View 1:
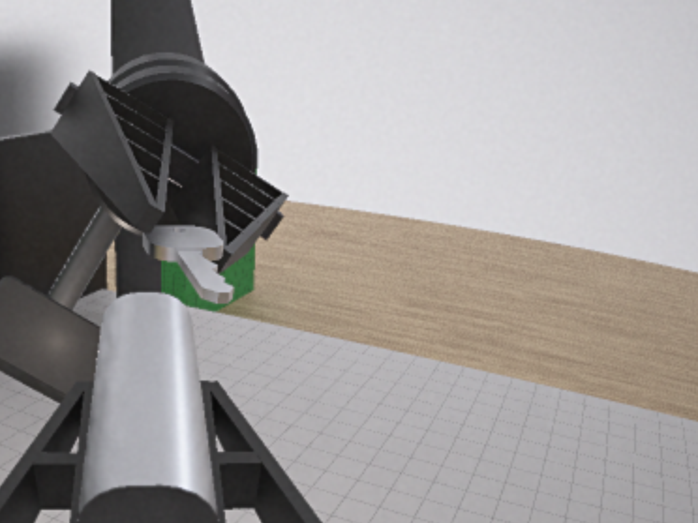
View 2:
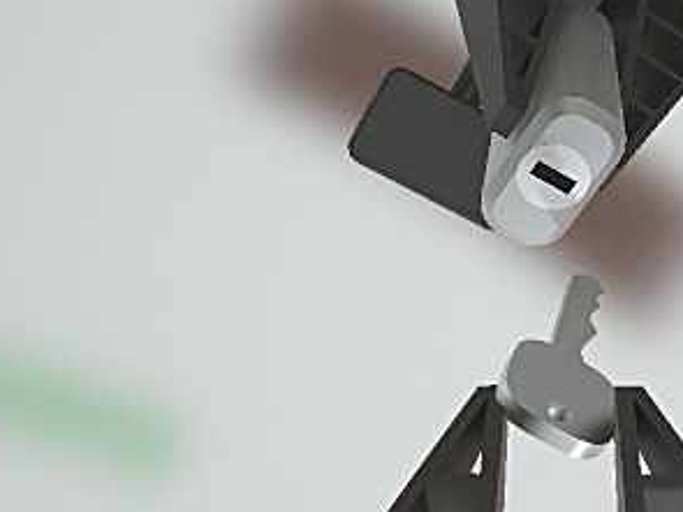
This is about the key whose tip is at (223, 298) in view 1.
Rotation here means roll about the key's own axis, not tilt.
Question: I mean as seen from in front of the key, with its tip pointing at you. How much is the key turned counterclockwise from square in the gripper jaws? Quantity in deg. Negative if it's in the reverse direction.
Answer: 29
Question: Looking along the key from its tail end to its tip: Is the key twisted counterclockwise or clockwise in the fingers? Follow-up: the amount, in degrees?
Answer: 29° clockwise
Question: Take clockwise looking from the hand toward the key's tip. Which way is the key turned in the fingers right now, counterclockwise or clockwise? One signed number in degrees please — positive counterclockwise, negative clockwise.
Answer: -29
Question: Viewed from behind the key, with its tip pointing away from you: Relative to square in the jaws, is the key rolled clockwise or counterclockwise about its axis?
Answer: clockwise
